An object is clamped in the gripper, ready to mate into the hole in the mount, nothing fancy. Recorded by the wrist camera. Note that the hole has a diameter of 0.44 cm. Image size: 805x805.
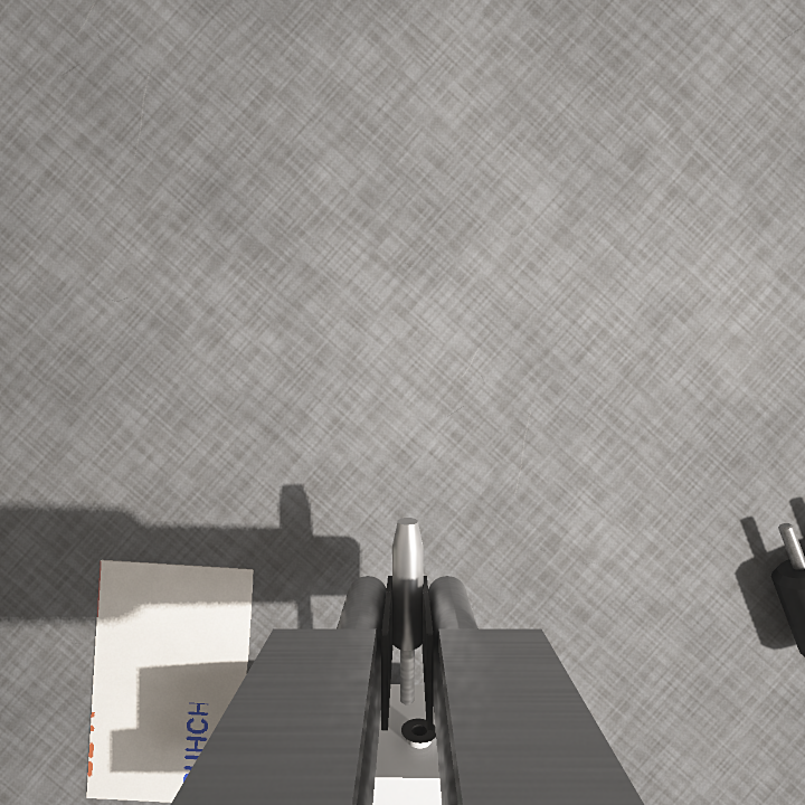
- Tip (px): [407, 701]
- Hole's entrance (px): [419, 730]
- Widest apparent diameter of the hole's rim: 16 px
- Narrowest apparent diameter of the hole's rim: 11 px
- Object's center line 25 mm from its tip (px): [407, 617]
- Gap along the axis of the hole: 8 mm
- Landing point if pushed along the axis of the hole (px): [406, 730]

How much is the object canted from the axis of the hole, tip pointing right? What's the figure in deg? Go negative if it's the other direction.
1

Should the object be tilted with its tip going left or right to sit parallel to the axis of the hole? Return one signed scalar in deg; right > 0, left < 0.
-1

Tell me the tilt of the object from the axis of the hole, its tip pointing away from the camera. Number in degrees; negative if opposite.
6

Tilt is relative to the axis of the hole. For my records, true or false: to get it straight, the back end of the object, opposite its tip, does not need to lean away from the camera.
False

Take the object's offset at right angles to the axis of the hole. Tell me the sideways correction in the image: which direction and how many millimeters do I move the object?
Right, 4 mm
